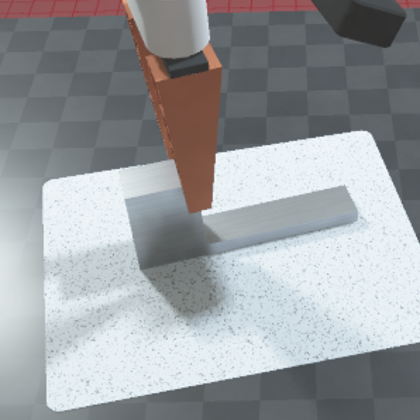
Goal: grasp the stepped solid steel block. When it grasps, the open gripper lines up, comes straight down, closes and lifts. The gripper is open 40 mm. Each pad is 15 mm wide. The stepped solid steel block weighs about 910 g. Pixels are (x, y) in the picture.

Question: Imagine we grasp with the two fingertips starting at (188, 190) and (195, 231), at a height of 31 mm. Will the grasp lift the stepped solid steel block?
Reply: Yes.
